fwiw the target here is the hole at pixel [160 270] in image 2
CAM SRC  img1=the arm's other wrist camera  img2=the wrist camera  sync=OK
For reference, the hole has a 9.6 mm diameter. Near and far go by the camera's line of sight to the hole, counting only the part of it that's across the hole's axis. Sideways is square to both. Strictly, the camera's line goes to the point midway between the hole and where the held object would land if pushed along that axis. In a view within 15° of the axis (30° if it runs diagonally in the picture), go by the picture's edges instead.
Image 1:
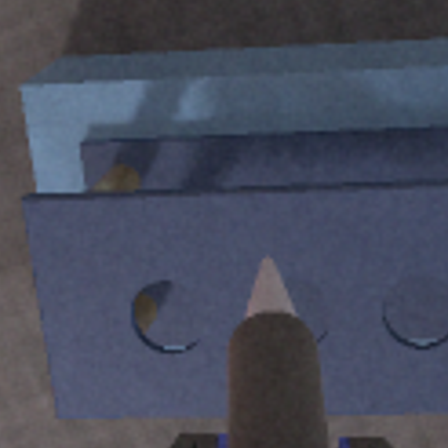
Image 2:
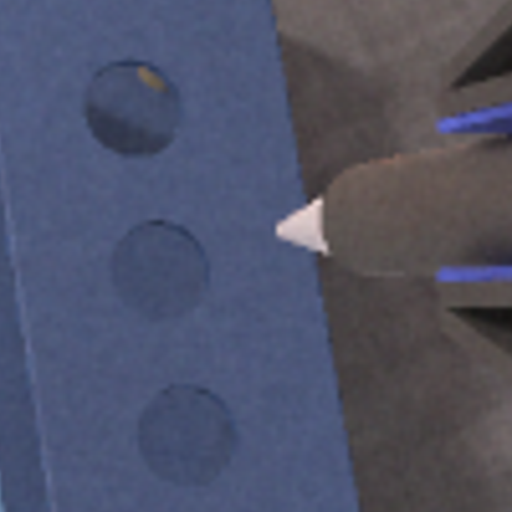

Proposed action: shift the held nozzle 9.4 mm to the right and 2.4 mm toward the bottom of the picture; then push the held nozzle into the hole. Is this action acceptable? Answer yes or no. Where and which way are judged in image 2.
No. That move goes the wrong way. Tilt the held nozzle's back end 11° toward the top of the picture, pivoting on its tip. Move the held nozzle 9.4 mm to the left and 2.4 mm toward the bottom of the picture. Then slide it straight in.

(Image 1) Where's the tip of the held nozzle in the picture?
(267, 263)

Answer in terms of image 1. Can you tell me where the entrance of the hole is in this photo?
(292, 315)

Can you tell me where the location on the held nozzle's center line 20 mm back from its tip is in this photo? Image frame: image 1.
(271, 325)

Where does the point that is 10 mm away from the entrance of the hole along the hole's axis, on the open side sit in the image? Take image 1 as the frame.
(279, 343)

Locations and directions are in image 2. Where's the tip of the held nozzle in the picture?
(283, 230)

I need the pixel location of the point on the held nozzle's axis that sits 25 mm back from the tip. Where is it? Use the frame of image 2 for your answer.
(363, 220)

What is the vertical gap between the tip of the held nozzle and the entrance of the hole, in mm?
9.7

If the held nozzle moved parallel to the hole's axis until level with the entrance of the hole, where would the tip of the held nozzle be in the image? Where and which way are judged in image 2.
(257, 252)

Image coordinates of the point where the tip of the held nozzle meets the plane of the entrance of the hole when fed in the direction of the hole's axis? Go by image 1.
(281, 238)
